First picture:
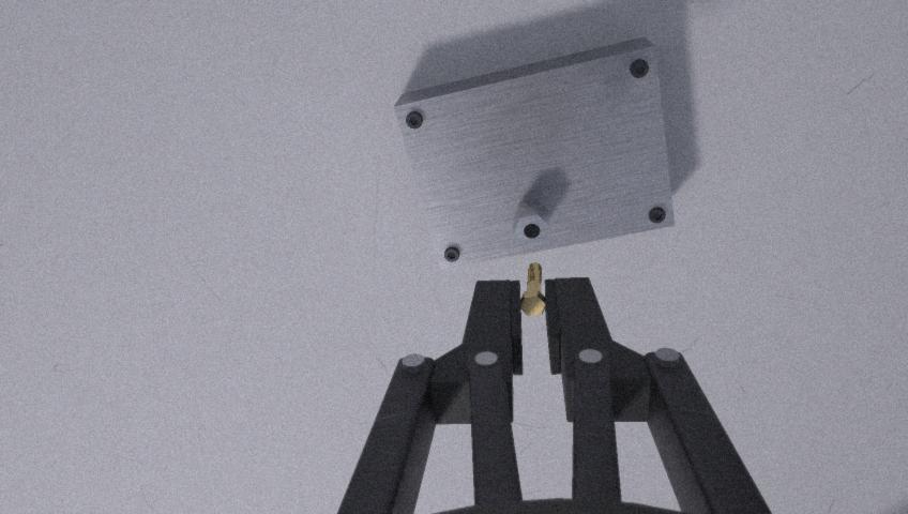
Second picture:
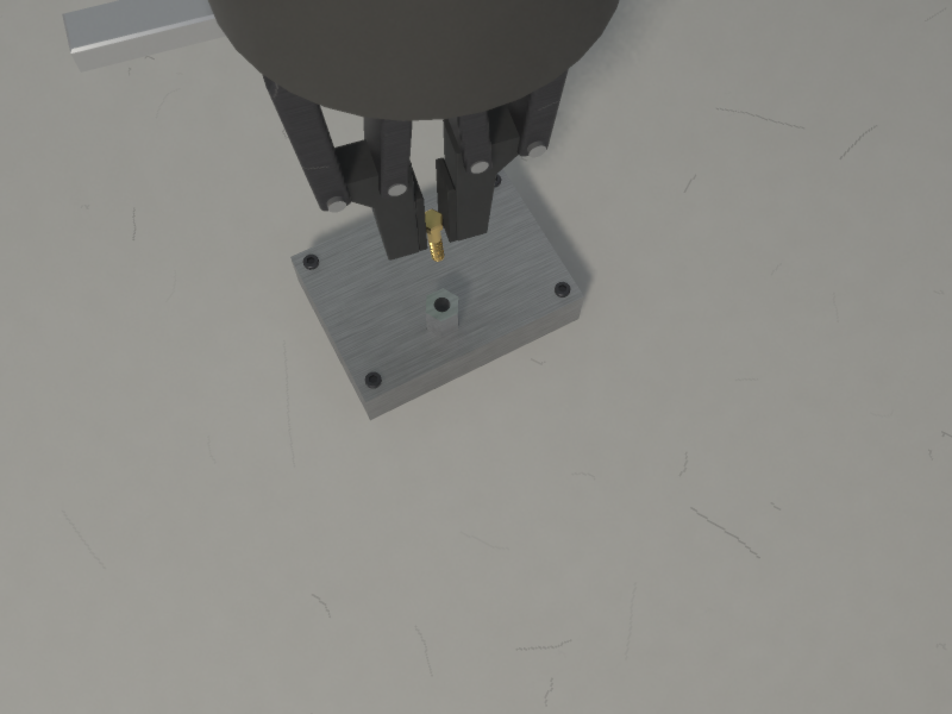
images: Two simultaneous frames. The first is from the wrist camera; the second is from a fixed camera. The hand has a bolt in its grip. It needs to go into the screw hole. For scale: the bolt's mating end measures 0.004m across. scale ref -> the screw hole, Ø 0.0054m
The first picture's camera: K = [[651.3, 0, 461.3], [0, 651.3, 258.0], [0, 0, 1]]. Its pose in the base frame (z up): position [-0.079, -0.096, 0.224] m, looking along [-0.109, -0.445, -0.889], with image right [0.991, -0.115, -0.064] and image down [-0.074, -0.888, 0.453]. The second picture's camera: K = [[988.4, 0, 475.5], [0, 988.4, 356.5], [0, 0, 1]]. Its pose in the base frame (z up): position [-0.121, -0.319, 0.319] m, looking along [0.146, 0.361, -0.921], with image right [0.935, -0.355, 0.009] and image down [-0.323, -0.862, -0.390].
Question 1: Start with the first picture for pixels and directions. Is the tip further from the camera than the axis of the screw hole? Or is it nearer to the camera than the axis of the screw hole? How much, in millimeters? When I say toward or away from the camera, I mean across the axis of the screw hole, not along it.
nearer, 2 mm

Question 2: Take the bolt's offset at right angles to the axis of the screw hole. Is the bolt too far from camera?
No
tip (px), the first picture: (534, 268)
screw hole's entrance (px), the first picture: (531, 231)
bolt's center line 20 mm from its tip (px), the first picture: (533, 303)
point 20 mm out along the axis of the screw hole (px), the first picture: (534, 259)
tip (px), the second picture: (438, 256)
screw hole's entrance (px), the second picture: (442, 304)
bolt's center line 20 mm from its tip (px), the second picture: (431, 221)
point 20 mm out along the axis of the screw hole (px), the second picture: (440, 276)
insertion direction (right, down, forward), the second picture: [-0.01, 0.39, 0.92]
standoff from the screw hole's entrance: 29 mm
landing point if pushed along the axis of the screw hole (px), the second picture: (440, 299)
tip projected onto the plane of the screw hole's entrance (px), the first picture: (531, 225)
